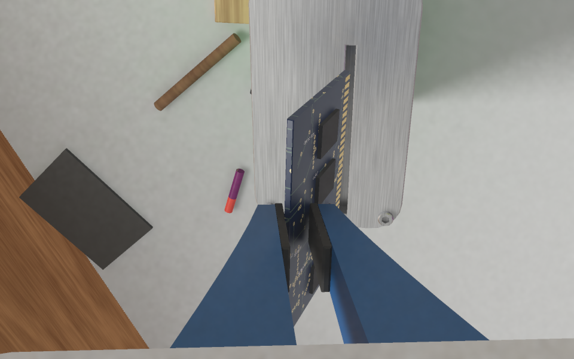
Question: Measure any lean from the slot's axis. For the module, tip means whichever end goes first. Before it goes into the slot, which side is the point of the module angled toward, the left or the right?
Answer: It's angled toward the right.
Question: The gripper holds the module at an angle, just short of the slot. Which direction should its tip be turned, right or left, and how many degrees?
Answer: Left, 16 degrees
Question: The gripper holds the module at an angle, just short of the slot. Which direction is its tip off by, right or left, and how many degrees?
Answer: Right, 16 degrees
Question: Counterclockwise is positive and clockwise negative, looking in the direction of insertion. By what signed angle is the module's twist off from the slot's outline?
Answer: -2°
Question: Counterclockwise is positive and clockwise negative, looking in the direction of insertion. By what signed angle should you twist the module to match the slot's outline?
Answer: +2°
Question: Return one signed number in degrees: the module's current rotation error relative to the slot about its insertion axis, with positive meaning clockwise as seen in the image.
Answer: 2
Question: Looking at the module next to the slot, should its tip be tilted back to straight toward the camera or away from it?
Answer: Its tip should be tilted back away from the camera.
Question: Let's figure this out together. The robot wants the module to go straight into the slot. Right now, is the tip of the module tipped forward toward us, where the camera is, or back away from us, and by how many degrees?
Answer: Forward toward us, 2 degrees.
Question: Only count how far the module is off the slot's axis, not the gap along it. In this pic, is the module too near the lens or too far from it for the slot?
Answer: Too near
